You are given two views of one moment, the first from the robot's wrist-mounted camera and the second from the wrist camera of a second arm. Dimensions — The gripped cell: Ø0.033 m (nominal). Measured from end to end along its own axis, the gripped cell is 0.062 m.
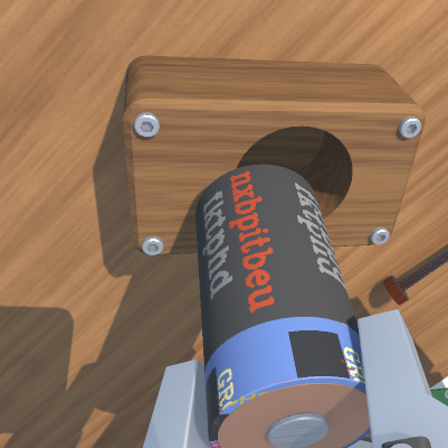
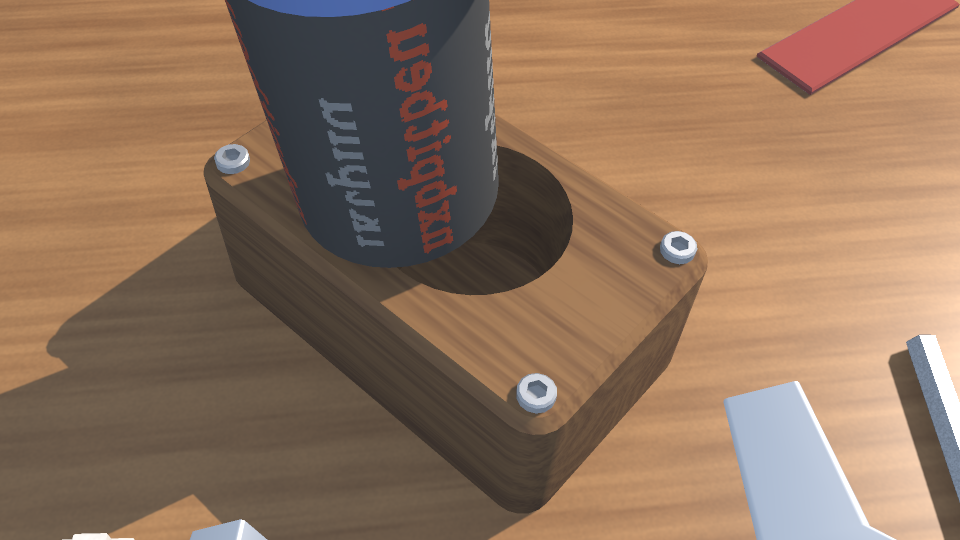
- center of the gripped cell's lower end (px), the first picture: (257, 213)
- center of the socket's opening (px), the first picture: (293, 182)
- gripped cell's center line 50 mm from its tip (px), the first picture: (288, 375)
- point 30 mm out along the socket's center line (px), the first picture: (322, 252)
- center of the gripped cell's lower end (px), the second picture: (398, 186)
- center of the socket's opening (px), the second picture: (473, 213)
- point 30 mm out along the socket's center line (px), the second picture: (479, 73)
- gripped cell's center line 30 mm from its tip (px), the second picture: (370, 44)
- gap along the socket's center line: 4.5 mm
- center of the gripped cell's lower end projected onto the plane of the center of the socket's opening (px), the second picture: (399, 204)
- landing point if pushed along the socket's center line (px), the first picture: (254, 204)

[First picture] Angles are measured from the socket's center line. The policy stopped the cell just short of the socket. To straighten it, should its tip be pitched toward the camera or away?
Its tip should be pitched away from the camera.

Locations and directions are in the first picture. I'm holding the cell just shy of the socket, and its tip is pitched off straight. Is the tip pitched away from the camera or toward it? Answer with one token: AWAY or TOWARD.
TOWARD

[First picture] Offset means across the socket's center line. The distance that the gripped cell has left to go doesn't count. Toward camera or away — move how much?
2.6 mm toward the camera.
